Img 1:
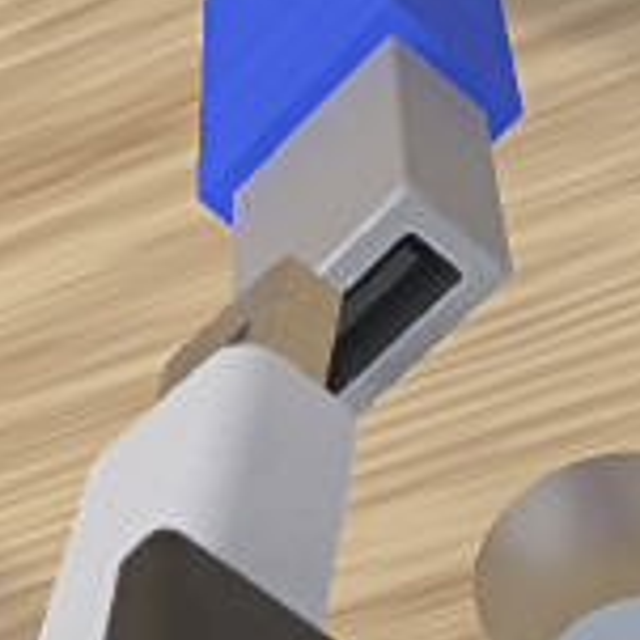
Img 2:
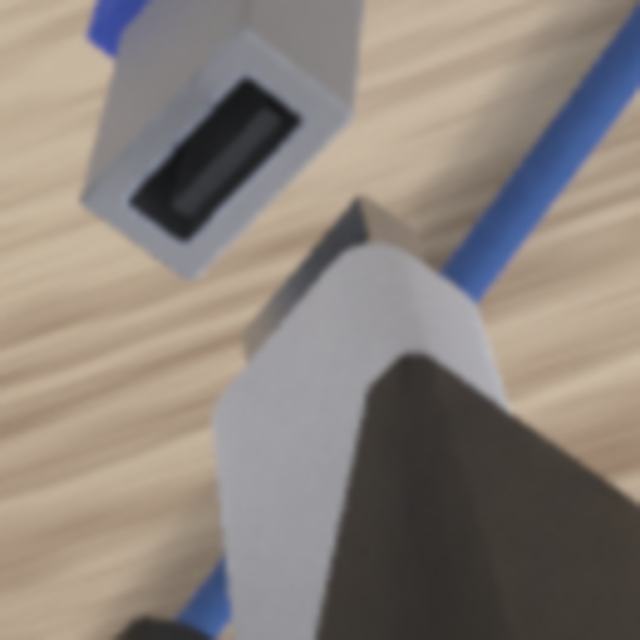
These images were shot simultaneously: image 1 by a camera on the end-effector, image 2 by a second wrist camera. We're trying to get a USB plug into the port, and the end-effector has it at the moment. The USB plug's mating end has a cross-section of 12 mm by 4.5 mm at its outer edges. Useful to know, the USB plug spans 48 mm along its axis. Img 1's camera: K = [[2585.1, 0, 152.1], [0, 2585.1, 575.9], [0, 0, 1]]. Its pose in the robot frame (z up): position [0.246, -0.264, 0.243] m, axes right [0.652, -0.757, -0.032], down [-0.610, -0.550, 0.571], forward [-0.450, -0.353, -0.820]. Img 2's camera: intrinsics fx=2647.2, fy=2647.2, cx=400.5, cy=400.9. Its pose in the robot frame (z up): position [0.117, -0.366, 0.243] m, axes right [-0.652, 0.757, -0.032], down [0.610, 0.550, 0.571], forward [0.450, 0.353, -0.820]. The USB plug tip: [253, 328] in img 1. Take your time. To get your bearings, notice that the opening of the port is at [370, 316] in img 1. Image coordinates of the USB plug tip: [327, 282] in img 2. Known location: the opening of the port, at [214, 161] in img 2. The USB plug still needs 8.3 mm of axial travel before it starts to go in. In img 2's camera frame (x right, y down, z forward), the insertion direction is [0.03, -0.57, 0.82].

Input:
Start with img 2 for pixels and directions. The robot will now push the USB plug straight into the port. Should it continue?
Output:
No. Swing the USB plug's tail end 7° to the left and 8° away from the viewer, pivoting on its tip. Move the USB plug 8 mm to the left and 3 mm toward the viewer. Then slide it straight in.
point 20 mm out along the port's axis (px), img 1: [382, 485]
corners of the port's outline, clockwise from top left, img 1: [275, 357], [409, 227], [466, 275], [332, 401]
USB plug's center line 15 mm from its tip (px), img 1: [214, 484]
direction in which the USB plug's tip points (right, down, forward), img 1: [0.17, -0.66, 0.73]
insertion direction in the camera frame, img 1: [0.03, -0.57, 0.82]
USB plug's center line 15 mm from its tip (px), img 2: [350, 394]
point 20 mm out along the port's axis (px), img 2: [183, 334]
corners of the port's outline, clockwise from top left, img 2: [245, 72], [307, 119], [184, 246], [123, 201]
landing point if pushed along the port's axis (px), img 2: [334, 212]
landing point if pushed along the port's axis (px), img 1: [253, 263]
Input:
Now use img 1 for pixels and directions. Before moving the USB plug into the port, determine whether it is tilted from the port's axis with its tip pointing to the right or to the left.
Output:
right
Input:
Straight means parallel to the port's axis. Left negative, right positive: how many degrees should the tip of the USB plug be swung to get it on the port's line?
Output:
-9°
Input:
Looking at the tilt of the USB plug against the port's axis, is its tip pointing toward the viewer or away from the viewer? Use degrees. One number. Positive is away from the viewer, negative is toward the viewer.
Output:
-6
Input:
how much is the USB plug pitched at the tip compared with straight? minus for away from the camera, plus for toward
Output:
+6°
